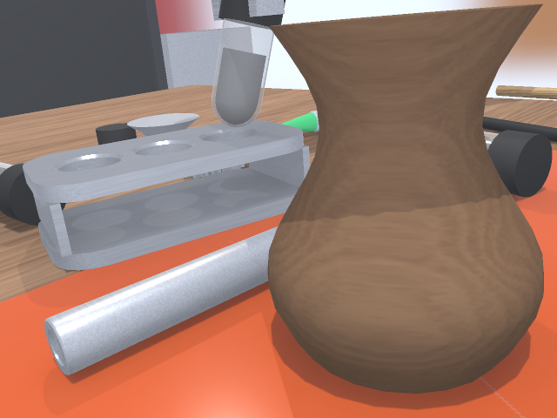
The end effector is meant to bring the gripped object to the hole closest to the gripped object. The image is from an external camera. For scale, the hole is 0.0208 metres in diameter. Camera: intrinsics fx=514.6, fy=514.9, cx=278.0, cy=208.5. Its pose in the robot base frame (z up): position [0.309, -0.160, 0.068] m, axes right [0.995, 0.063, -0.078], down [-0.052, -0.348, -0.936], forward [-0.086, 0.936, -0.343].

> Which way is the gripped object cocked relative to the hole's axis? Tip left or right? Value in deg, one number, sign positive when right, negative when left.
-16
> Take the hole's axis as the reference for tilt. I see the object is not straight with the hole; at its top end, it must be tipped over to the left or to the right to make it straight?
It must be tipped to the left.
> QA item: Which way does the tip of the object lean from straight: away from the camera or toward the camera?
The tip leans 2° toward the camera.
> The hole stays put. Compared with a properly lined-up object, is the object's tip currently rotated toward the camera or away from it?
The tip is rotated 2° toward the camera.
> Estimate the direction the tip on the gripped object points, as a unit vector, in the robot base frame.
[-0.26, -0.09, -0.96]
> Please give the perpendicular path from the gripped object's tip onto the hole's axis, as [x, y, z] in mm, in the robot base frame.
[-2.1, 0.7, 0.0]
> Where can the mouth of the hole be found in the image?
(228, 134)
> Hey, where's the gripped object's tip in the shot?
(232, 125)
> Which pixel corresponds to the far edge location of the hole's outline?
(227, 129)
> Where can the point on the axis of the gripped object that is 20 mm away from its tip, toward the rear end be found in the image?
(241, 73)
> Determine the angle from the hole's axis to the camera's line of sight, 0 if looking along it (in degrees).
79
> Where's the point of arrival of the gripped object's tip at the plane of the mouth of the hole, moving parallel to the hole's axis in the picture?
(233, 134)
